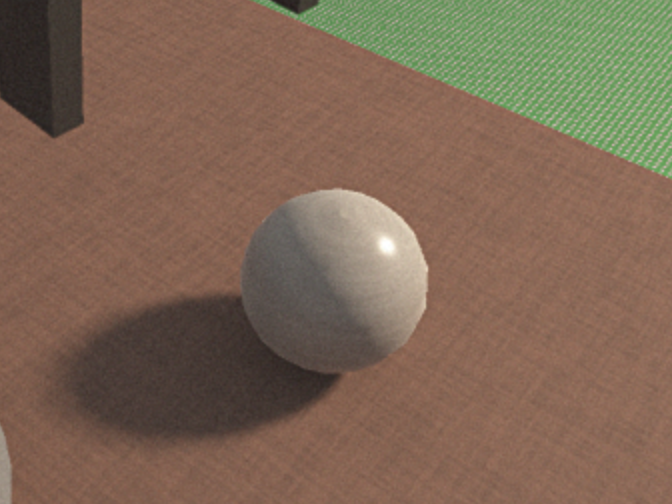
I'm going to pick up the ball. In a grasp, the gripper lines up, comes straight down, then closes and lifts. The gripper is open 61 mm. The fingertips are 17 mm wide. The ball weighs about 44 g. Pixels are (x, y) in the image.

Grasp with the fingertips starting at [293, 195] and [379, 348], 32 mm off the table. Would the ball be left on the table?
No
